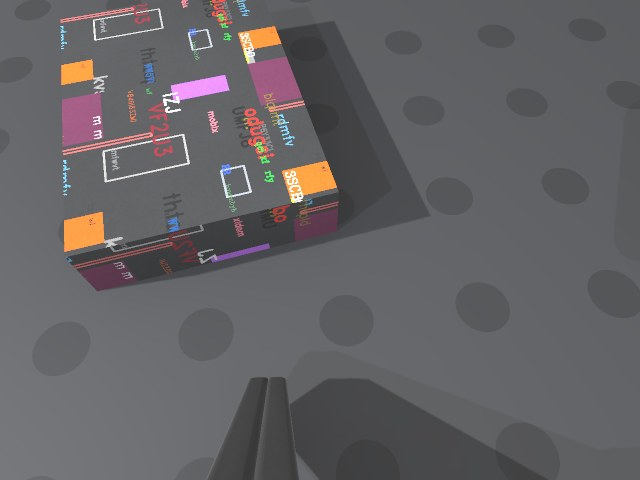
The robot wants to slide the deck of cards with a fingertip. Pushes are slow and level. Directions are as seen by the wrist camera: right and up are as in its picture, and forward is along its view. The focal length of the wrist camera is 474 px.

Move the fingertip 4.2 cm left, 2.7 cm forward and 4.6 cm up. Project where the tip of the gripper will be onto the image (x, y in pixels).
(118, 184)

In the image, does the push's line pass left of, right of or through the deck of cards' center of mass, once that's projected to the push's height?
Left of it

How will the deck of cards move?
It slides, and turns clockwise by about 20° (seen from above).
